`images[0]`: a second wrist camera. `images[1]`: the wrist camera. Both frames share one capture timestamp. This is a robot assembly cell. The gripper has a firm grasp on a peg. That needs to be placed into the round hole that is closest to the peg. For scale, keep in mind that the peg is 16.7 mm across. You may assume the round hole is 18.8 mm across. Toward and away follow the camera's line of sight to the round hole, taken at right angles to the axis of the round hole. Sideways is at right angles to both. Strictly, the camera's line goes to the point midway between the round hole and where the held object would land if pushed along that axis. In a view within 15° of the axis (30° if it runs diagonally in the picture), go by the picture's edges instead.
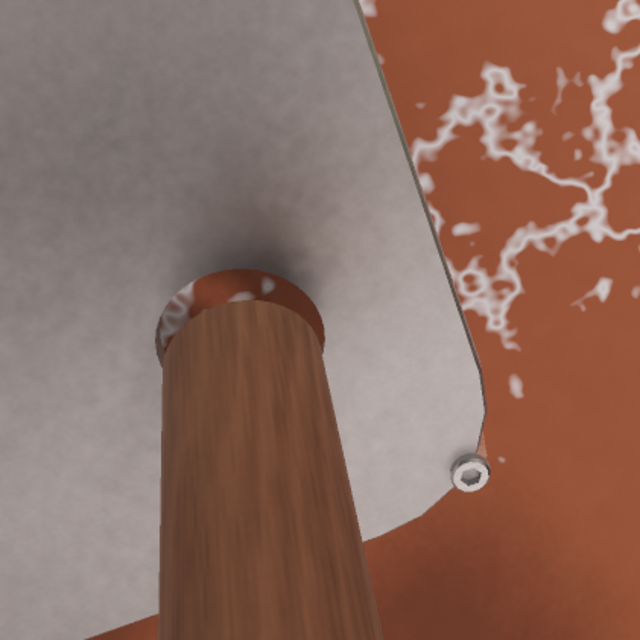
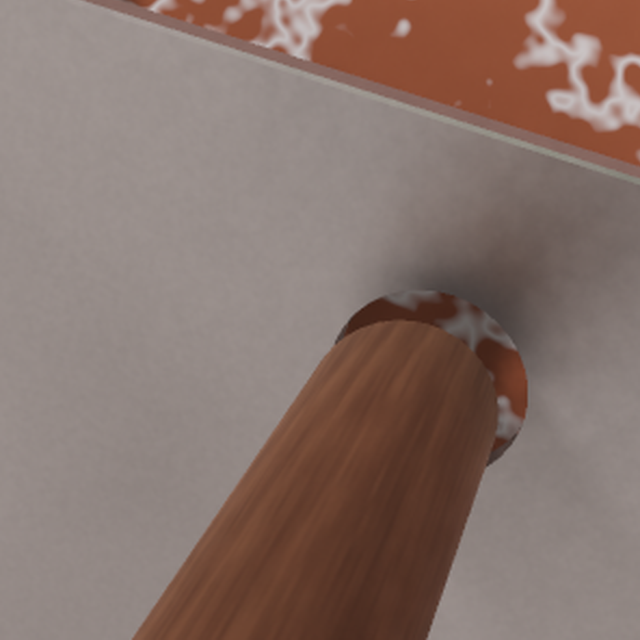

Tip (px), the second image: (402, 412)
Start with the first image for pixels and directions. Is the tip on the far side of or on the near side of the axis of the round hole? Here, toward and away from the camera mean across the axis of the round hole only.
Near side
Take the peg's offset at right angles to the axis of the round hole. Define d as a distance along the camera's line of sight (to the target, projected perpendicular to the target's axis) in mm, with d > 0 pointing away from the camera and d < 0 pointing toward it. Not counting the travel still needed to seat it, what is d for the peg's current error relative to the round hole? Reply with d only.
-0.8
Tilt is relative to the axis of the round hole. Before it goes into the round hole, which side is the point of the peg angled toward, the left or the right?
It's angled toward the left.
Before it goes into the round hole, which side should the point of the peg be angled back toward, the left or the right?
It should be angled back toward the right.
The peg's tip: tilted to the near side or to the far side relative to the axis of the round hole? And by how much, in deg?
Near side, 1 deg
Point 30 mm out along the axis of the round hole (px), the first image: (211, 484)
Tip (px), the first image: (244, 365)
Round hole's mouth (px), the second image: (427, 386)
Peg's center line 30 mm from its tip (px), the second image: (315, 587)
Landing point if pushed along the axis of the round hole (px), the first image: (250, 336)
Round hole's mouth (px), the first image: (242, 340)
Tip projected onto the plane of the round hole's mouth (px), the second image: (427, 375)
